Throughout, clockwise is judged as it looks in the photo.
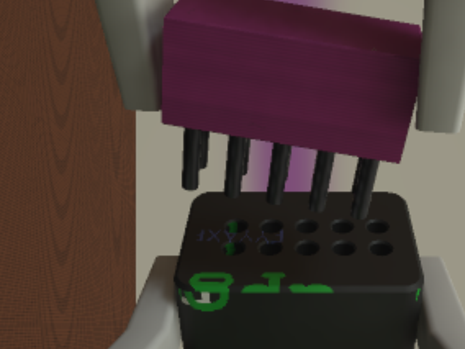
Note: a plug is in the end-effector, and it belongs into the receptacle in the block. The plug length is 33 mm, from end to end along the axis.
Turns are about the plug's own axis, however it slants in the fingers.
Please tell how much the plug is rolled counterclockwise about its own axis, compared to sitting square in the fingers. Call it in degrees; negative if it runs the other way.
8
